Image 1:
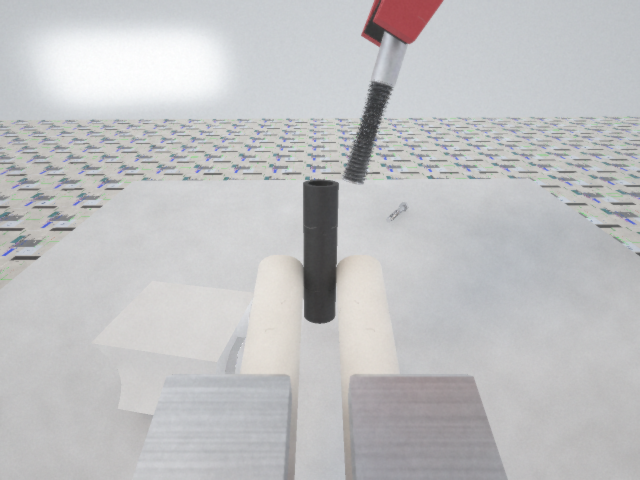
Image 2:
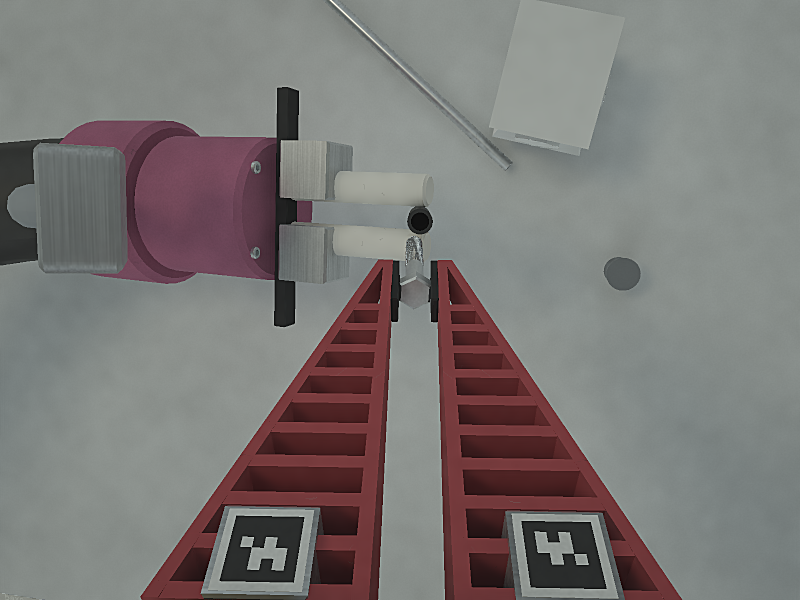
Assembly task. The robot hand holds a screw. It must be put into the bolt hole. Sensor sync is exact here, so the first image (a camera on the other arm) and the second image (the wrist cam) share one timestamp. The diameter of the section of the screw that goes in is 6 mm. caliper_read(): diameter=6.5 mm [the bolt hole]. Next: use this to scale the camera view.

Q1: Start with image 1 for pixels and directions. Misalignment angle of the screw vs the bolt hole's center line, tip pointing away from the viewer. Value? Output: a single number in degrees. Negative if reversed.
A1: -2

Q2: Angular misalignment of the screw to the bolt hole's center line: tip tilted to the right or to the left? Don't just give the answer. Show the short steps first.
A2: Tip at [352, 181]
30 mm back along its center line: [392, 52]
If it were straight, that would be at [357, 46]
The difference has a component of 34.9 px to the right
At about 4.54 px/mm, that's 34.9 / 4.54 = 7.7 mm
Its back end leans asin(7.7 / 30) = 15° that way, so its tip points to the left
So: Left

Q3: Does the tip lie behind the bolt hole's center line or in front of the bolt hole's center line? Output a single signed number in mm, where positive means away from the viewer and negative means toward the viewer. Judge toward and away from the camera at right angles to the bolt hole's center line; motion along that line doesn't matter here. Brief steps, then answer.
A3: Tip at [352, 181], bolt hole at [320, 183]
Gap along the axis ≈ 0.9 mm
Pushed straight in, it lands at [352, 184]
Its miss has a component of 1.1 px toward the viewer
Scale that way ≈ 0.85 px/mm
Offset = 1.1 / 0.85 = 1.3 mm
So: -1.3

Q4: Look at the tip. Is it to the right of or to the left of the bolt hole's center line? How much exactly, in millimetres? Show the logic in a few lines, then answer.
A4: Tip at [352, 181], bolt hole at [320, 183]
Gap along the axis ≈ 0.9 mm
Pushed straight in, it lands at [352, 184]
Its miss has a component of 31.5 px to the right
Scale that way ≈ 3.99 px/mm
Offset = 31.5 / 3.99 = 7.9 mm
So: Right, 7.9 mm

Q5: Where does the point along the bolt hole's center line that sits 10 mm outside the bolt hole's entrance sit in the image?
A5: [321, 142]

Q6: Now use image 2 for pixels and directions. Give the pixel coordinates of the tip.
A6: [414, 243]

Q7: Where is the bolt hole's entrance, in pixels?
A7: [420, 221]

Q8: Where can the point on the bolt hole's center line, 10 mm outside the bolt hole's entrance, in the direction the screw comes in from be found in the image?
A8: [420, 223]

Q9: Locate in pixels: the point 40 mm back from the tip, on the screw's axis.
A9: [414, 288]

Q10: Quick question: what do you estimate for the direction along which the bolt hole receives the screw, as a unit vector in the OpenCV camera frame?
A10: [0.02, -0.17, 0.99]

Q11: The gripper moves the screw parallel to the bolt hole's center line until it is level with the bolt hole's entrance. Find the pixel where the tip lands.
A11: [414, 243]
